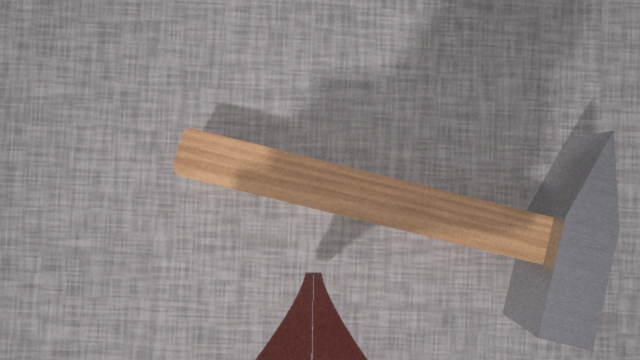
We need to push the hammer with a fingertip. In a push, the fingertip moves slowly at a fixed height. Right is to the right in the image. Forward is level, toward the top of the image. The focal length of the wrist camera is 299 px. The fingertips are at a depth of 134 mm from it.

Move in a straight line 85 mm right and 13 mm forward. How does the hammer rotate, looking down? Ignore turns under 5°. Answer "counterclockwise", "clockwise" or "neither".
clockwise

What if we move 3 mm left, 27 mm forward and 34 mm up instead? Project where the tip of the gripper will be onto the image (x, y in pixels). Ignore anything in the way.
(304, 226)

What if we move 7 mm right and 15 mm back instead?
(328, 309)
